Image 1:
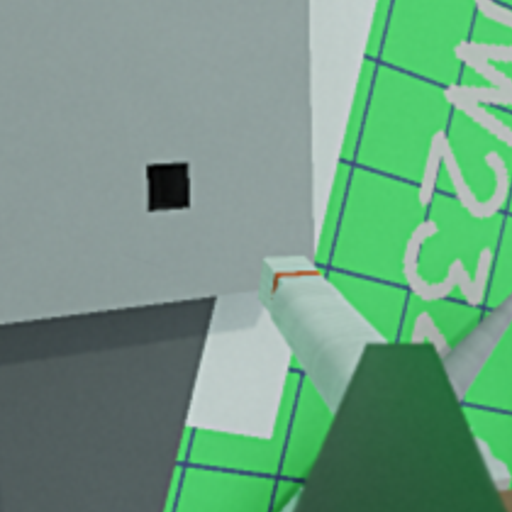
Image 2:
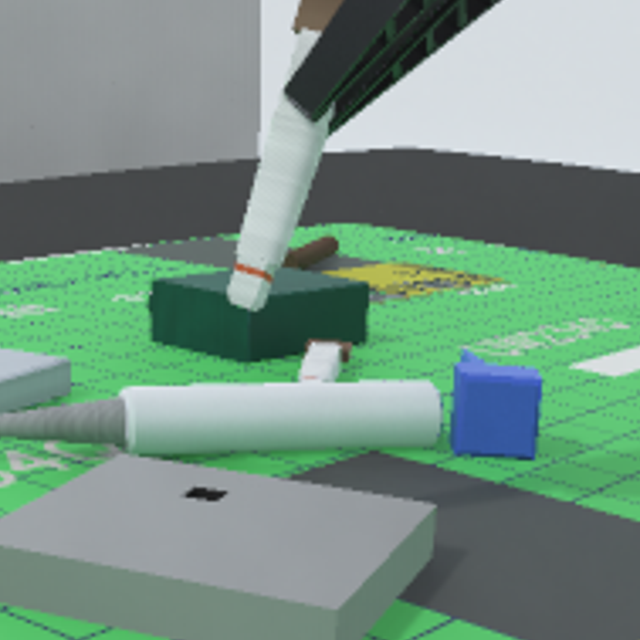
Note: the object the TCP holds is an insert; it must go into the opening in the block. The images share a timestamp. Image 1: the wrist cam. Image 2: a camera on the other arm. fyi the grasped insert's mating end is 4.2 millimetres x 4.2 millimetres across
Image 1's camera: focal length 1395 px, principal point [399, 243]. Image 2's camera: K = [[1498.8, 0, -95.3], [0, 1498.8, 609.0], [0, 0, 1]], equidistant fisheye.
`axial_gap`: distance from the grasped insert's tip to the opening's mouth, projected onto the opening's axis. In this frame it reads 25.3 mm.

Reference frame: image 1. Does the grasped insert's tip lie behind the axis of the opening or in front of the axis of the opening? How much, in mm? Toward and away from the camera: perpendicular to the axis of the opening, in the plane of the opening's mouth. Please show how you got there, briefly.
Image 1: tip at [276, 271], opening at [168, 186]
Image 2: tip at [243, 306], opening at [205, 494]
Let g be the gap along the axis, d the offset away from image 1's camera, and s the offset downward in image 1
s ≈ 6.5 mm
In image 1 it looks 11.1 mm out along the axis: 0.47 g + 0.88 d - 0.04 s = 11.1
In image 2 it looks 25.7 mm out along the axis: 0.96 g + 0.17 d + 0.24 s = 25.7
Solving: g = 25.2 mm, d = -0.6 mm
So: 0.6 mm in front
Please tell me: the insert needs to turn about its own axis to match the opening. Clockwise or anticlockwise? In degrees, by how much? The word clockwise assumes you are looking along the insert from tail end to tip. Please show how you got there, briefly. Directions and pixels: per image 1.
Across its tip, its midline runs from [262, 271] to [290, 270]
Matched to the opening, that would run from [262, 271] to [290, 270]
So it's rolled about 0°
So: 0°
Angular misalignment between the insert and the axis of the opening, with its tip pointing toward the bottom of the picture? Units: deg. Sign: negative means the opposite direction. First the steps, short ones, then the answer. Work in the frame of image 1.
Tip at [276, 271]
10 mm back along its center line: [316, 320]
If it were straight, that would be at [335, 283]
The difference has a component of 39.3 px toward the bottom of the picture
At about 11.16 px/mm, that's 39.3 / 11.16 = 3.5 mm
Its tail end leans asin(3.5 / 10) = 20° that way, so its tip points toward the top of the picture
So: -20
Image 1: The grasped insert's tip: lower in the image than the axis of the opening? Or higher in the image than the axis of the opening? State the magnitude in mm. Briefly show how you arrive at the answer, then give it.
Tip at [276, 271], opening at [168, 186]
Gap along the axis ≈ 25.3 mm
Pushed straight in, it lands at [153, 244]
Its miss has a component of 59.4 px toward the bottom of the picture
Scale that way ≈ 9.1 px/mm
Offset = 59.4 / 9.1 = 6.5 mm
So: 6.5 mm lower
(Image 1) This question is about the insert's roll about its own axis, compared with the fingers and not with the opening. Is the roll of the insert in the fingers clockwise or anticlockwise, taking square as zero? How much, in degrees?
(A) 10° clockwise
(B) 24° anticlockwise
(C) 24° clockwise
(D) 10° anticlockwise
A
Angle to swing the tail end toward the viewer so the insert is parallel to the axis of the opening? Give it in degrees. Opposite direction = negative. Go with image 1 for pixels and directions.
-6
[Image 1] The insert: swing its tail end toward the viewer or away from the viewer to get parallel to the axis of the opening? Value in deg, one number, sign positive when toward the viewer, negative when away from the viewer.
-6
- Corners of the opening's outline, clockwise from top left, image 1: [148, 166], [187, 163], [188, 206], [149, 210]
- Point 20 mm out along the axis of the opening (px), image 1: [264, 200]
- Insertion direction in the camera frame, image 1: [-0.60, -0.10, 0.79]
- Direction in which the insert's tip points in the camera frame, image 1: [-0.43, -0.43, 0.80]
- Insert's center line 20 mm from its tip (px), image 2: [286, 169]
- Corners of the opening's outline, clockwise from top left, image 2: [182, 495], [196, 487], [227, 492], [214, 501]
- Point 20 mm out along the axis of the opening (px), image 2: [210, 351]
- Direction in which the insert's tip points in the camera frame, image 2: [-0.30, 0.94, 0.18]
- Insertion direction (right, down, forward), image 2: [0.02, 0.93, 0.37]
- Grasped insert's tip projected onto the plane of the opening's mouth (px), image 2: [236, 485]
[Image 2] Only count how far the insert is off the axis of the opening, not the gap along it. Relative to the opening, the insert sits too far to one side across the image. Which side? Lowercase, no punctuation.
right
